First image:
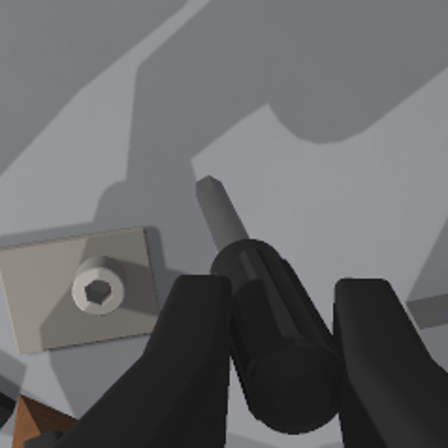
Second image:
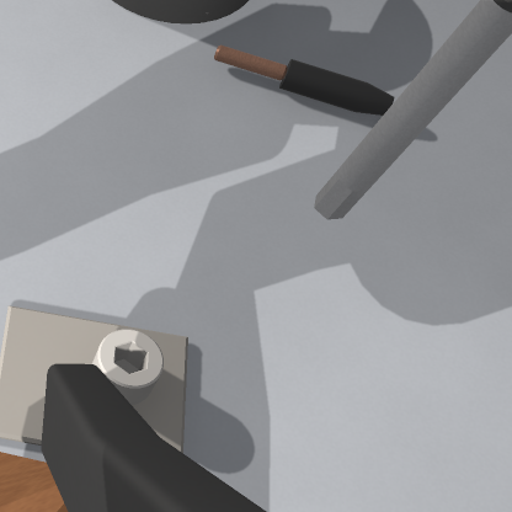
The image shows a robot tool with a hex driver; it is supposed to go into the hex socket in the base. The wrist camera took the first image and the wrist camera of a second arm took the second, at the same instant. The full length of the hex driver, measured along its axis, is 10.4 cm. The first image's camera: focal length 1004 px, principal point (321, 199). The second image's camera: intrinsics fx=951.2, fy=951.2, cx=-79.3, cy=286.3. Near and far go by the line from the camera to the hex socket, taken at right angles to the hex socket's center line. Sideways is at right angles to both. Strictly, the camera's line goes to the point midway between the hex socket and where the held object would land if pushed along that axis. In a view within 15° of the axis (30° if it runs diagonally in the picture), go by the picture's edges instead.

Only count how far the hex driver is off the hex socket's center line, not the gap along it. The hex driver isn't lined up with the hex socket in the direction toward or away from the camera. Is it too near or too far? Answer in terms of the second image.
Too far
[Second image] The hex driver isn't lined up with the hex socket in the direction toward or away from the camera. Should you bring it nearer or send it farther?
Nearer
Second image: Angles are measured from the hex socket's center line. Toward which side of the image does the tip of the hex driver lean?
Left
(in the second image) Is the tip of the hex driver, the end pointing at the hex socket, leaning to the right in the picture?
No
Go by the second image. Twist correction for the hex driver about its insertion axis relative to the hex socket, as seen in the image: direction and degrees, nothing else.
counterclockwise 9°
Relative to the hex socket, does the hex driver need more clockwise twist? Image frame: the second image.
No.
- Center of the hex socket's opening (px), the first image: (98, 292)
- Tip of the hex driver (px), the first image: (208, 188)
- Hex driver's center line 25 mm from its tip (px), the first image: (223, 220)
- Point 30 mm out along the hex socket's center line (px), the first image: (88, 342)
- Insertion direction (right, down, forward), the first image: [-0.13, -0.29, 0.95]
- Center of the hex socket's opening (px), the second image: (131, 357)
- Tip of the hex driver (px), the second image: (328, 208)
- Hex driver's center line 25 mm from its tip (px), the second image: (400, 125)
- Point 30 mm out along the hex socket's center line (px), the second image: (169, 278)
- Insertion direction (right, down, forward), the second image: [-0.03, 0.51, 0.86]
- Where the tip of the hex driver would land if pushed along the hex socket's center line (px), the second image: (289, 264)
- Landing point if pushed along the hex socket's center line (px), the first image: (206, 165)
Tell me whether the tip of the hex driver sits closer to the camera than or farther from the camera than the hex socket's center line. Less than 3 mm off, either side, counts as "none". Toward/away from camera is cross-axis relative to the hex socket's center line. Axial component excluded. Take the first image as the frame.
Closer
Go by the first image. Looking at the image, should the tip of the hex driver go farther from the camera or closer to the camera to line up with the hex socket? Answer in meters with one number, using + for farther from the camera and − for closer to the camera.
0.036
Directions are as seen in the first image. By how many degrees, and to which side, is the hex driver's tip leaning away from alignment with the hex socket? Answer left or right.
5 degrees, left
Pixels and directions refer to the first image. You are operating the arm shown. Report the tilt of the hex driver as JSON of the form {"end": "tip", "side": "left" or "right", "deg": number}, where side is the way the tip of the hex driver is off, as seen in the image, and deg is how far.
{"end": "tip", "side": "left", "deg": 5}
